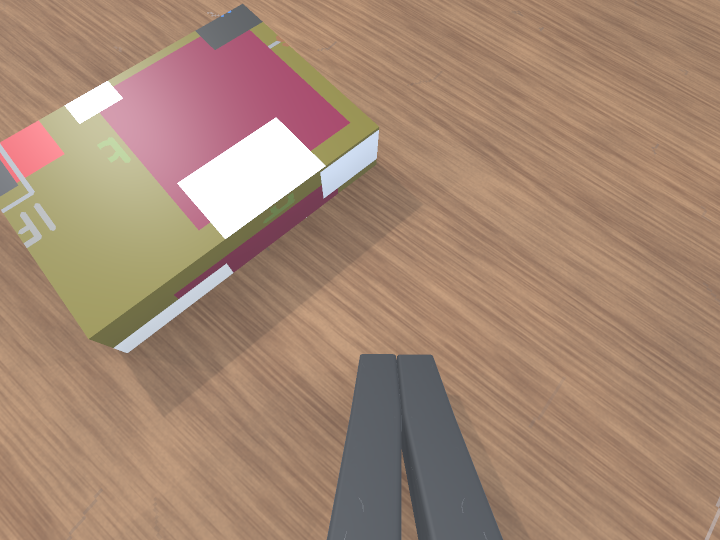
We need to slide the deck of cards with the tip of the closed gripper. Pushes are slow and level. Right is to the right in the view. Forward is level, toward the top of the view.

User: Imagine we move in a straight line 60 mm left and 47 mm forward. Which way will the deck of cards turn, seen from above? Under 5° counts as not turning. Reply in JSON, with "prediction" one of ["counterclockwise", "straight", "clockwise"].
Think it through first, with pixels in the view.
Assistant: The push goes from (395, 369) to (179, 201).
In the view, it goes mostly left.
The center of mass is at (190, 162). Projected to the push's height, it's at (193, 169).
The push's line passes below the center of mass.
Pushing left, below the center of mass, turns it clockwise.
Answer: {"prediction": "clockwise"}

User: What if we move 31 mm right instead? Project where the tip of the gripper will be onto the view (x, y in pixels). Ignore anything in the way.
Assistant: (519, 369)
